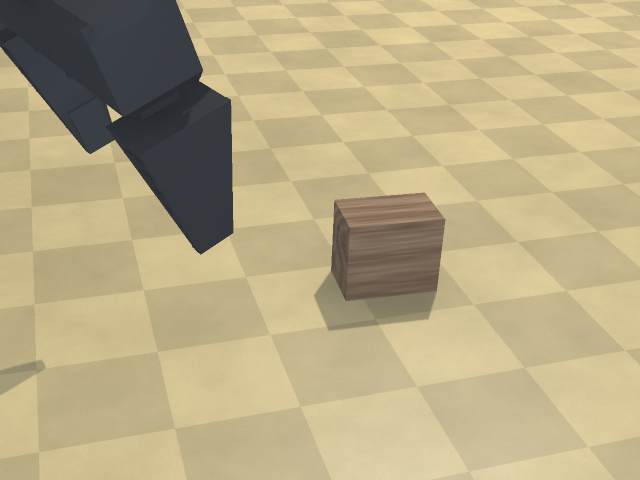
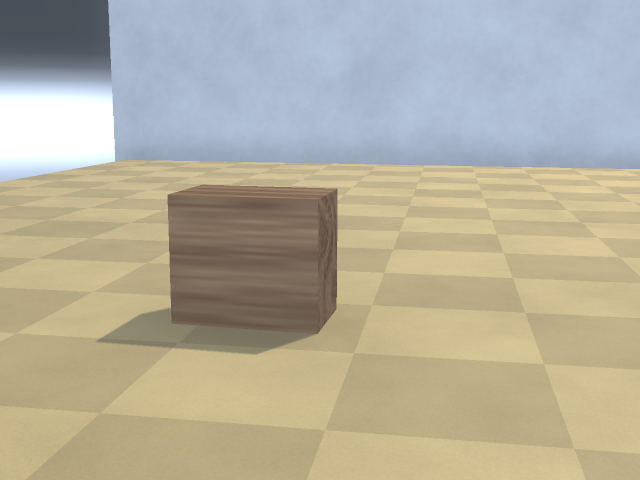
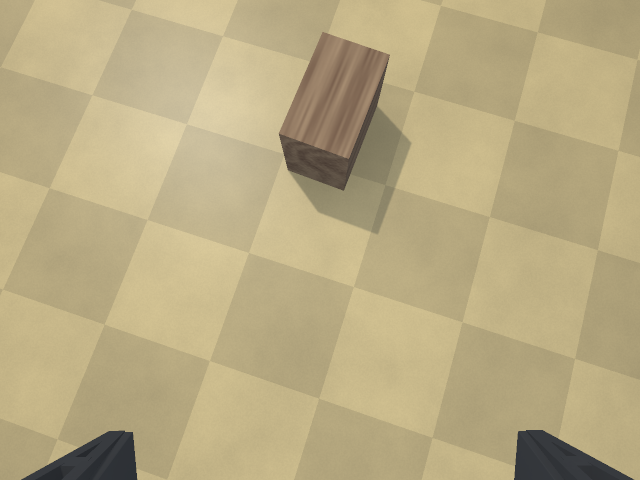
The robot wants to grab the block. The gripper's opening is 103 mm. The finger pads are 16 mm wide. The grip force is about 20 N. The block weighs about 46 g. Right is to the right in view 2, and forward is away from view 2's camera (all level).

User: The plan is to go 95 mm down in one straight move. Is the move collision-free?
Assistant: No
